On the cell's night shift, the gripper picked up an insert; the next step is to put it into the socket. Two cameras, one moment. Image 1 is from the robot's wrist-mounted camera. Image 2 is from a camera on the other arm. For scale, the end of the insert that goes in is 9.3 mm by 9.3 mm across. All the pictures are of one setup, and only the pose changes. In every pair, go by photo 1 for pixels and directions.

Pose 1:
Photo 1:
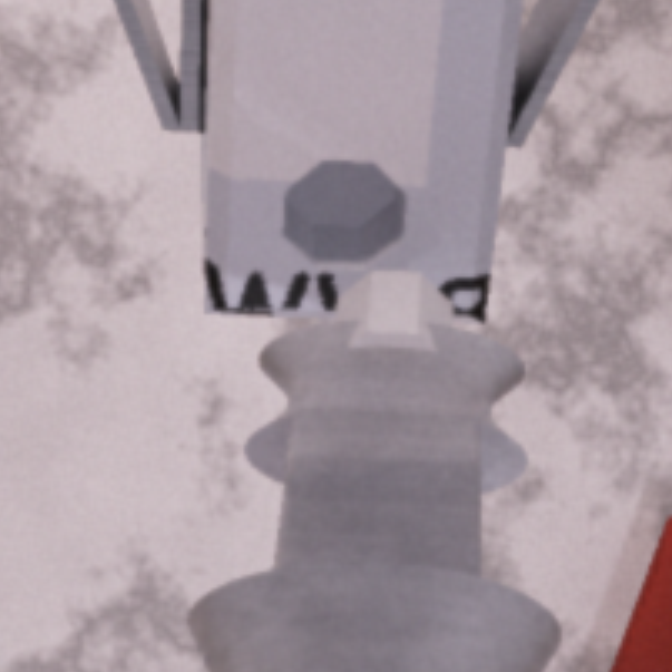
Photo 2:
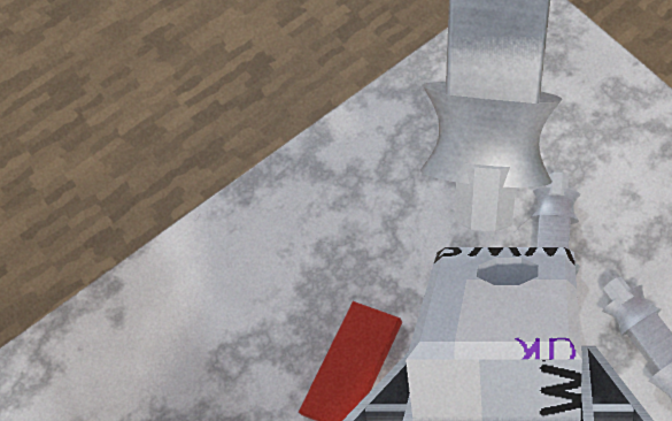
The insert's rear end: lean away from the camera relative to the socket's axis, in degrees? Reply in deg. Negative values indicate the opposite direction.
-3
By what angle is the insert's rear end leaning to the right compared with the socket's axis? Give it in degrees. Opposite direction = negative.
-6
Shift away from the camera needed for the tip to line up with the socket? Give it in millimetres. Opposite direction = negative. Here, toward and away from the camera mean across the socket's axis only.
-6.4
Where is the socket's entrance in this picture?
(344, 216)
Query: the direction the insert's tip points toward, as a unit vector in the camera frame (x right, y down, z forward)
[-0.01, -0.59, 0.81]

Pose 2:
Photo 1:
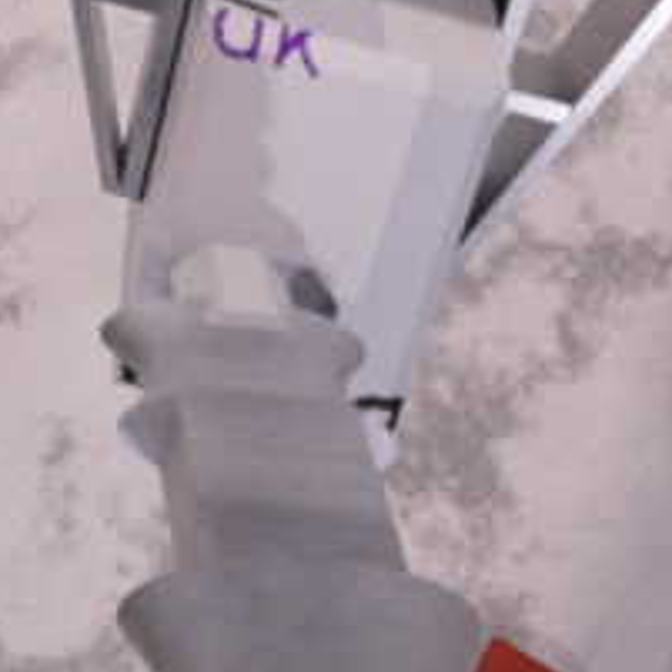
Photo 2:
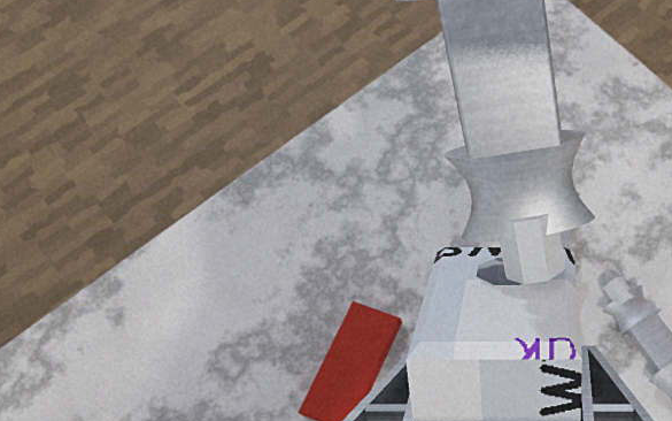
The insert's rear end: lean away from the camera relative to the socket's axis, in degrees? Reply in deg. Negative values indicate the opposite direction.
+1
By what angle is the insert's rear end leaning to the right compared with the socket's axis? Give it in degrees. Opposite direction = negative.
+8
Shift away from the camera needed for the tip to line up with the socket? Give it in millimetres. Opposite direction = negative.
+2.2
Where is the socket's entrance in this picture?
(273, 315)
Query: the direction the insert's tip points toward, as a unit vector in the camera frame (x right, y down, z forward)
[-0.23, -0.62, 0.75]

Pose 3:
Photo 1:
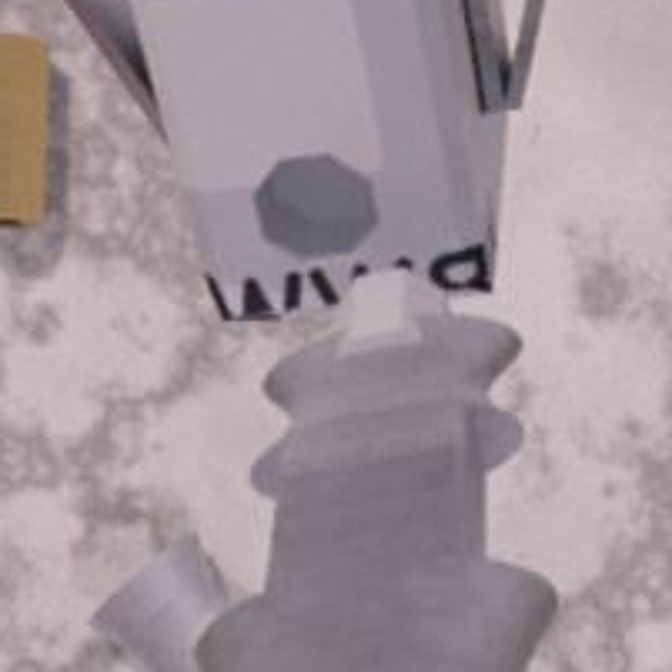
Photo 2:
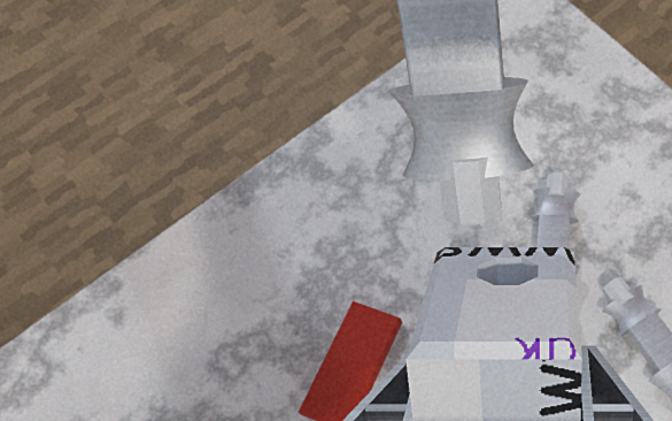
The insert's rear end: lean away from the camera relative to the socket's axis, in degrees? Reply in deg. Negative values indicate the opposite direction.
-3
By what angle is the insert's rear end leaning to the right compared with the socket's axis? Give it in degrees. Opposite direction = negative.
+2
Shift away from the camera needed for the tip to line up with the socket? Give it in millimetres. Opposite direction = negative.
-4.5
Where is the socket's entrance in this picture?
(316, 210)
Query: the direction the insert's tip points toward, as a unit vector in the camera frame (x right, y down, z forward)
[-0.01, -0.59, 0.81]

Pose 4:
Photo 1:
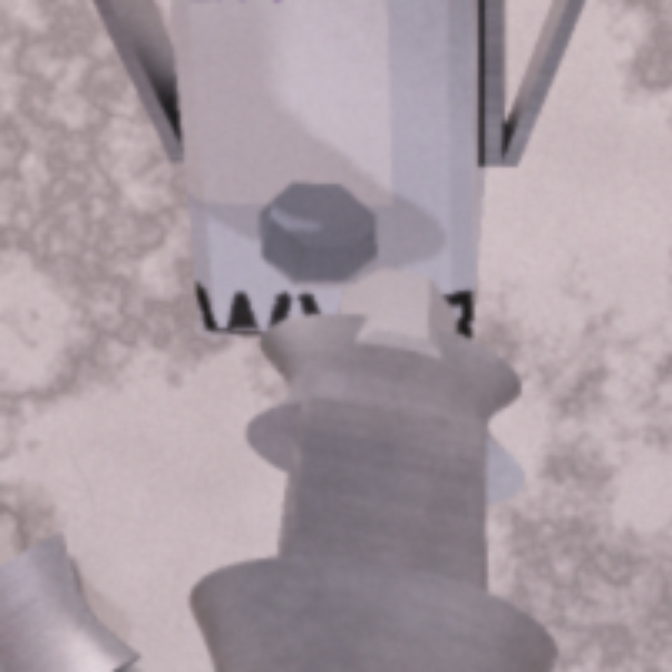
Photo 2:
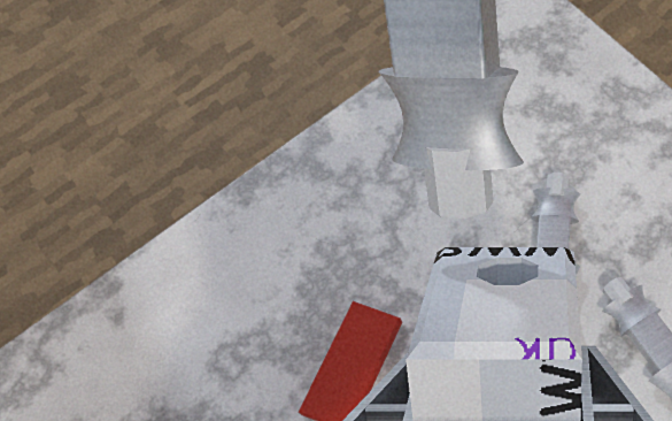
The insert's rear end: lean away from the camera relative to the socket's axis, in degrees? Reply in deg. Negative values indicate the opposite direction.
-1
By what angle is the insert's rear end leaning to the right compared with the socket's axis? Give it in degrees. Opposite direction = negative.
+2
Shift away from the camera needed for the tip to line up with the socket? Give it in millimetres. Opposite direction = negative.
-0.8
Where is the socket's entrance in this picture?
(318, 236)
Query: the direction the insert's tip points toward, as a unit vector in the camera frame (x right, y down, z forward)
[-0.01, -0.59, 0.81]

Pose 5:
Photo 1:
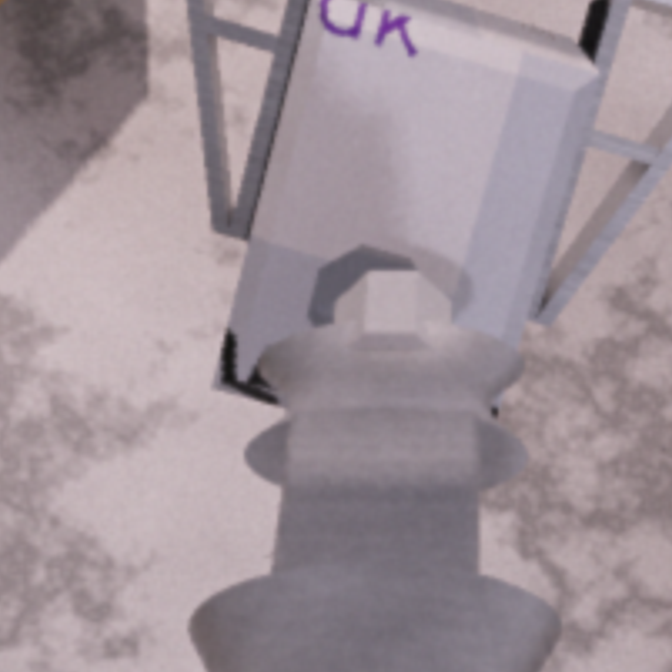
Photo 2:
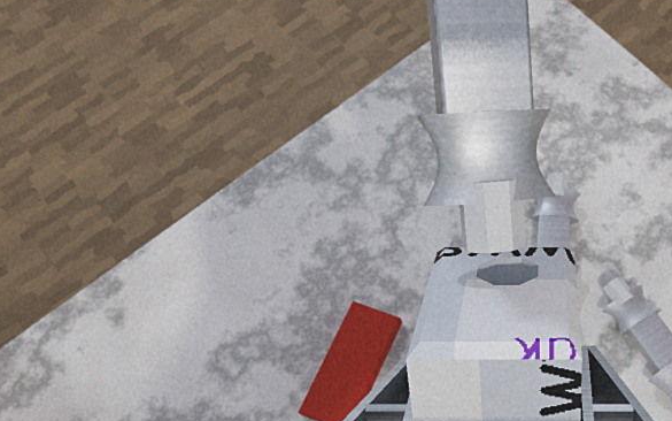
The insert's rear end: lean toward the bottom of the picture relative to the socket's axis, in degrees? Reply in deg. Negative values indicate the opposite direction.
+17
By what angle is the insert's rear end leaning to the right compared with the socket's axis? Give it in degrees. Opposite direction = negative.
-2
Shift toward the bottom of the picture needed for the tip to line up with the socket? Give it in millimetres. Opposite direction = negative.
-0.1
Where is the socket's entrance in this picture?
(370, 308)
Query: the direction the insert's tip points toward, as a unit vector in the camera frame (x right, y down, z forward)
[-0.01, -0.59, 0.81]
